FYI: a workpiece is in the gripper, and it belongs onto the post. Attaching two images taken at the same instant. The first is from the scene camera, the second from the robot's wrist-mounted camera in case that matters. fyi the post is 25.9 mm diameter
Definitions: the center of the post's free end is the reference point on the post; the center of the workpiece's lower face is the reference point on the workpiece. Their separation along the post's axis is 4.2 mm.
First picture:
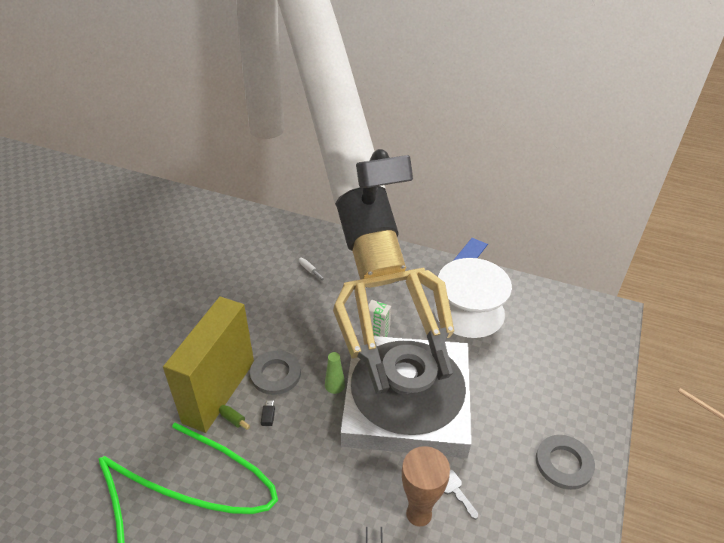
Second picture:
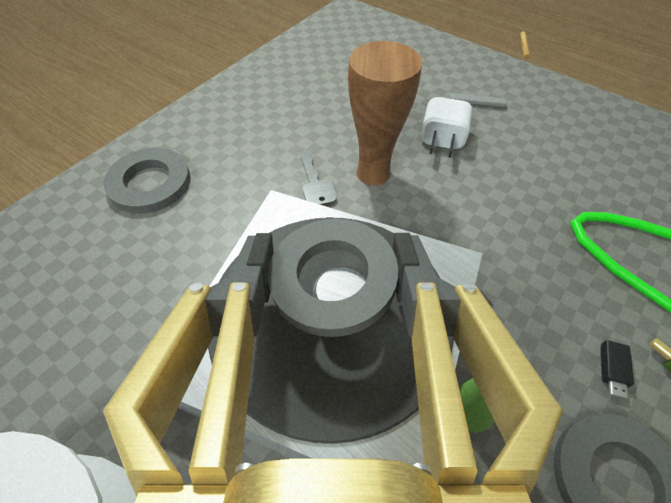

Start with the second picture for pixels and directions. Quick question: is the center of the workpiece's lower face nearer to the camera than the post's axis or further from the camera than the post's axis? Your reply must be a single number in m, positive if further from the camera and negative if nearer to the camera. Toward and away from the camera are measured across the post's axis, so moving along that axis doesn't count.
0.0027

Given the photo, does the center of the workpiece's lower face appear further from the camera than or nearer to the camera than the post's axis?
further
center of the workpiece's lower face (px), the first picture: (409, 370)
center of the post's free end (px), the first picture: (404, 371)
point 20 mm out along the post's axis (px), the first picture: (405, 358)
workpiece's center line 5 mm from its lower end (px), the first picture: (409, 367)
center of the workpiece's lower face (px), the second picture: (333, 278)
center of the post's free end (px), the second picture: (342, 289)
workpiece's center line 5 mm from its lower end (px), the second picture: (332, 272)
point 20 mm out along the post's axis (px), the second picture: (343, 263)
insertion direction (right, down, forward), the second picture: [0.00, 0.56, 0.83]
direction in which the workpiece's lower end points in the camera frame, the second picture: [0.07, 0.56, 0.82]
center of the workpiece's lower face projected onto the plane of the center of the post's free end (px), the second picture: (333, 283)
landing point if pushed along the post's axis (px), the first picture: (409, 373)

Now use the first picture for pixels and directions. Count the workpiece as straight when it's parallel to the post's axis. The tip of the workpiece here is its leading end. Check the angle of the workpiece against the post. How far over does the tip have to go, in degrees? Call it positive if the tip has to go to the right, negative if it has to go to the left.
+4°

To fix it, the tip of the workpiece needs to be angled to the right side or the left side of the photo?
It needs to be angled to the right side.
